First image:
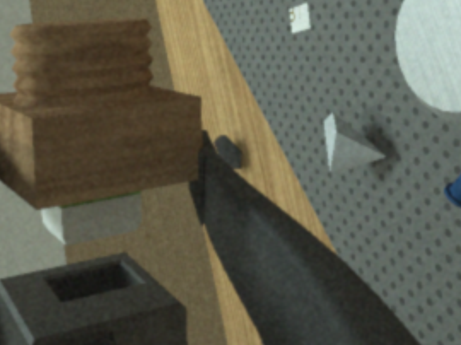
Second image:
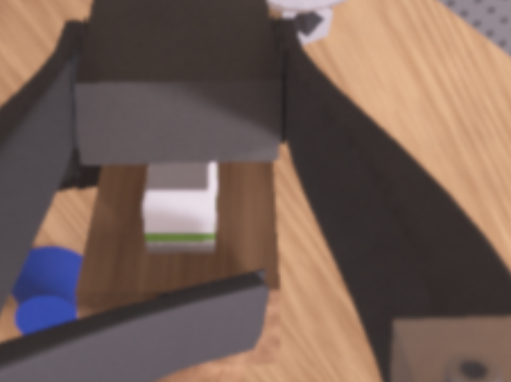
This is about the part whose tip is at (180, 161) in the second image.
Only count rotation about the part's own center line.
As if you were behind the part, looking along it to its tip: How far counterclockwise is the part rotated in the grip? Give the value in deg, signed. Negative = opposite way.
24
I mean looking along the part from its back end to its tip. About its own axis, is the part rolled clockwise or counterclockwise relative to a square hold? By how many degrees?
24 degrees counterclockwise
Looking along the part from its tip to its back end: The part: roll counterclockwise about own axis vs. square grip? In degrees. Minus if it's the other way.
-24
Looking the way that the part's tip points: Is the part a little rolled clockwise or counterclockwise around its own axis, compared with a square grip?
Counterclockwise
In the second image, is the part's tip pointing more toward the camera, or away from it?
Toward
